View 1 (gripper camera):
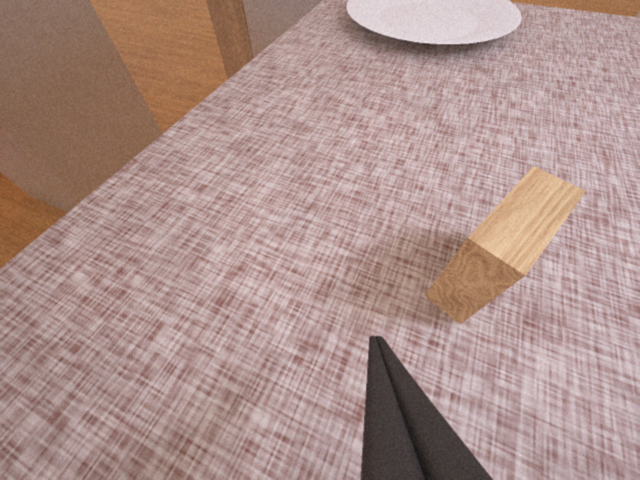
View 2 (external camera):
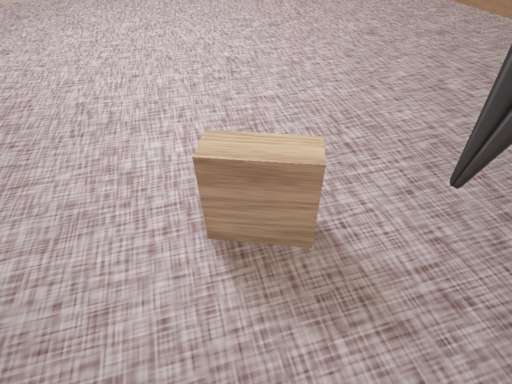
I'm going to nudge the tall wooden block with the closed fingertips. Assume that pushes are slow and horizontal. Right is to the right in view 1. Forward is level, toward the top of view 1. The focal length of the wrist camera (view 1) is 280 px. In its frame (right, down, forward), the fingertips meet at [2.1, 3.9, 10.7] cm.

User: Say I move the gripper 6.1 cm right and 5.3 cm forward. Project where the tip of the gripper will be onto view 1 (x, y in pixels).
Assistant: [488, 229]

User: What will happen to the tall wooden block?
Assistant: It slides, and turns clockwise by about 10° (seen from above).

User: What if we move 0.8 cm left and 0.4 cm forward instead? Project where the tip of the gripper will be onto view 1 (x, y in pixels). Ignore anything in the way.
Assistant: [352, 332]
